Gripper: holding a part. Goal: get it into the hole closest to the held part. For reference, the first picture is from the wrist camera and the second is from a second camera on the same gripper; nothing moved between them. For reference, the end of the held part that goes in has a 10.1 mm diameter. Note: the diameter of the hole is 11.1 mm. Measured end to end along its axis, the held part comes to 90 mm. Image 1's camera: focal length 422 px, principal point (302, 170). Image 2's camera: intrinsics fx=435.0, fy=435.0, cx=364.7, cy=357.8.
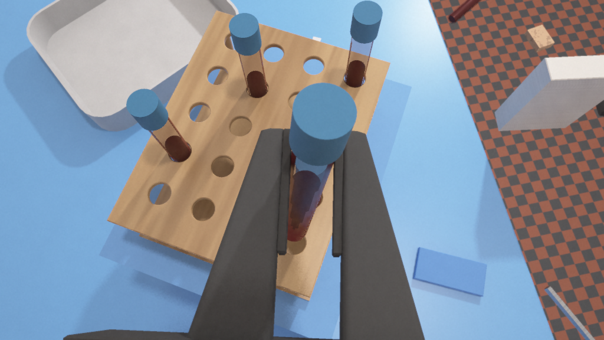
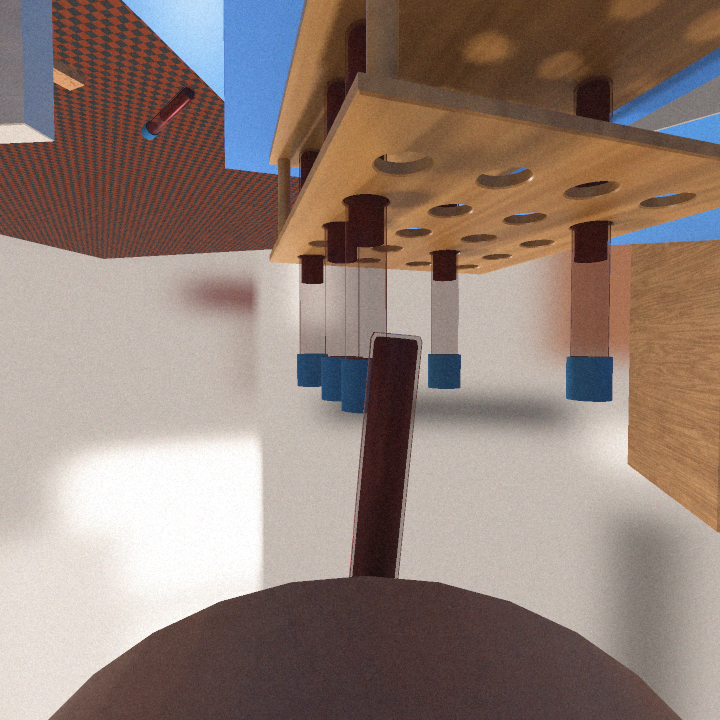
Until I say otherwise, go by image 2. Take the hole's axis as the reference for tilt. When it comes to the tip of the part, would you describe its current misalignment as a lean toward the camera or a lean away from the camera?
Toward
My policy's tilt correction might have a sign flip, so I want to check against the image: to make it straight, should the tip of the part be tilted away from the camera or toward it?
The tip should be tilted away from the camera.
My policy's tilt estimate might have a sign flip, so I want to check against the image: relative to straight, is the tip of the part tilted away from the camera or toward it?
The tip is tilted toward the camera.
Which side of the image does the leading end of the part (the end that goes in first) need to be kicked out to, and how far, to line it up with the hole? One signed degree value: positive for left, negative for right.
5°
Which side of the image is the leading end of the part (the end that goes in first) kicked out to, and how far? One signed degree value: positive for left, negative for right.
-5°
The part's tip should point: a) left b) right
a
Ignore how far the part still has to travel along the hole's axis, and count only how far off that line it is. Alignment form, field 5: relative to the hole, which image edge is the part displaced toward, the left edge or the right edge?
Left edge
